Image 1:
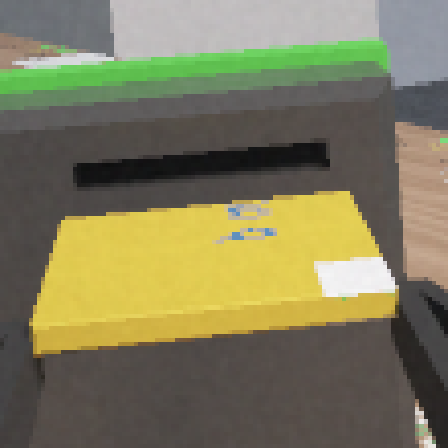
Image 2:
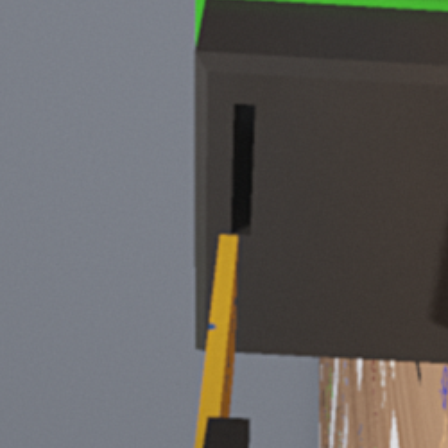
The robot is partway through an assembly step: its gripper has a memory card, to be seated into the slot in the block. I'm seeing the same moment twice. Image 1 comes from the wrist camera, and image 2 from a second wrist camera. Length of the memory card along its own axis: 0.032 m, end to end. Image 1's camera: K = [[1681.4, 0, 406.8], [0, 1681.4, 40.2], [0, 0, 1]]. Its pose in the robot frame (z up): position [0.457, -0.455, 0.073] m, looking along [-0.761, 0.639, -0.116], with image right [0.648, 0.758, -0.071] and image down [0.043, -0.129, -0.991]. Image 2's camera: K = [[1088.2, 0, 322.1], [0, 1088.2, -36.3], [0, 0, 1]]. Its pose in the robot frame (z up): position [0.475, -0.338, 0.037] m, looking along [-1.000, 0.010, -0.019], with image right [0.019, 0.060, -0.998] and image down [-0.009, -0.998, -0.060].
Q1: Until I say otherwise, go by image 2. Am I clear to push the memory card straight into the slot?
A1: Yes. It's lined up and straight, so slide it straight in.
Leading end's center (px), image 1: (208, 216)
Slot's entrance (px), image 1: (202, 166)
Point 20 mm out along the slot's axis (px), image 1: (208, 208)
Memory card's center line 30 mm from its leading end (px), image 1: (216, 313)
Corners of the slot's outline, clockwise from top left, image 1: (72, 164), (327, 140), (329, 169), (75, 194)
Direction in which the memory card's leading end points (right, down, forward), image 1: [-0.14, -0.11, 0.98]
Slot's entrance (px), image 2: (242, 172)
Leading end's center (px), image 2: (227, 302)
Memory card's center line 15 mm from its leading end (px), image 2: (216, 408)
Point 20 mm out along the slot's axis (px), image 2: (230, 280)
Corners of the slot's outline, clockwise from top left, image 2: (233, 103), (255, 104), (250, 235), (230, 234)
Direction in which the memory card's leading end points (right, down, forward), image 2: [0.01, -0.53, 0.85]
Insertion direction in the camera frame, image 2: [0.02, -0.52, 0.85]
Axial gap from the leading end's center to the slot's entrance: 2.35 cm
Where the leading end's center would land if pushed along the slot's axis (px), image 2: (242, 172)
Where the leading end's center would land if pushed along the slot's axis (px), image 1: (201, 166)
